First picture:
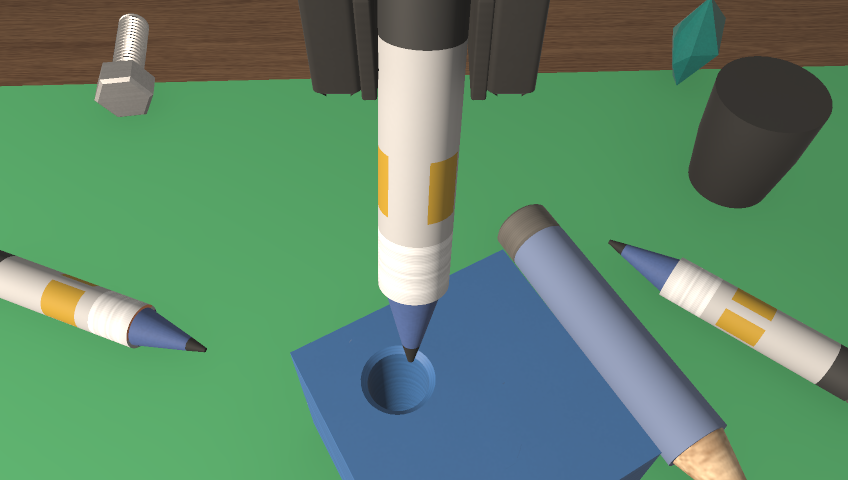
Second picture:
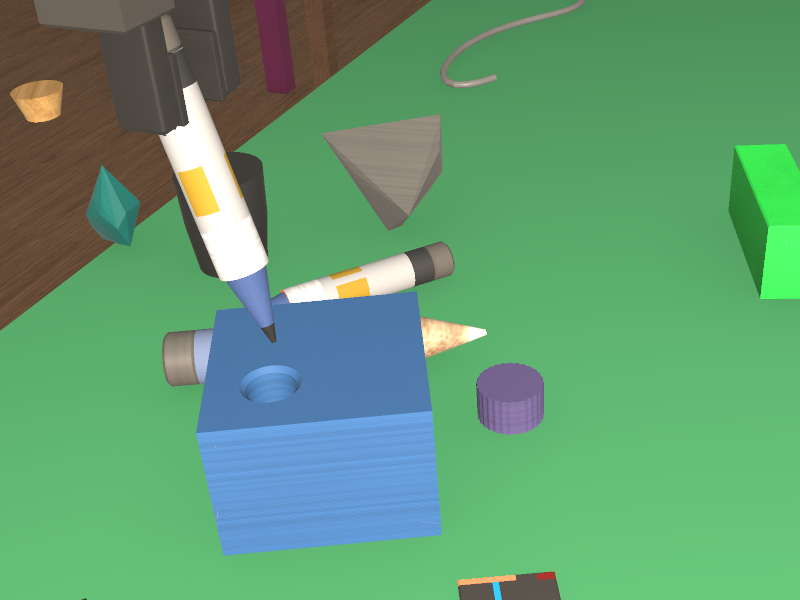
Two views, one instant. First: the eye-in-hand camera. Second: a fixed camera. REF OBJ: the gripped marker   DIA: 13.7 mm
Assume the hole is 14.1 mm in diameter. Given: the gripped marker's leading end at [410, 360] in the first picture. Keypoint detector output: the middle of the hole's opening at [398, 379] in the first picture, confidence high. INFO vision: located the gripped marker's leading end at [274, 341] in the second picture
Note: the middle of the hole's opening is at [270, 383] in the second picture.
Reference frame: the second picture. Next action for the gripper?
Tilt the gripped marker's upper end 12 deg to the right and 12 deg nearer to the camera, pivoting on its leading end. Shift the gripped marker 2.8 mm to the left and 1.6 mm nearer to the camera. Then push it straight in.
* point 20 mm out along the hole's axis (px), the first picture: [395, 337]
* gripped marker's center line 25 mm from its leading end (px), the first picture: [414, 268]
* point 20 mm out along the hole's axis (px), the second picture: [259, 321]
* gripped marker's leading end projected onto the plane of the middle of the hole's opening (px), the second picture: [280, 378]
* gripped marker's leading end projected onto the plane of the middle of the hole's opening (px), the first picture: [411, 384]
